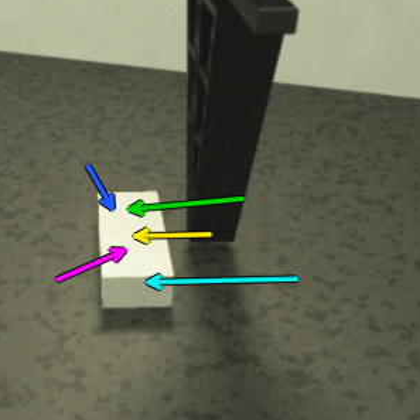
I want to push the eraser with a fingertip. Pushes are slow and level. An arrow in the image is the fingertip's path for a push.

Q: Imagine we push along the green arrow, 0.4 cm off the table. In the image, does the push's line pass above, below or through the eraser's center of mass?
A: Above it

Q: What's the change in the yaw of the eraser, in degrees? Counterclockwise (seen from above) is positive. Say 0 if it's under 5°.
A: 25
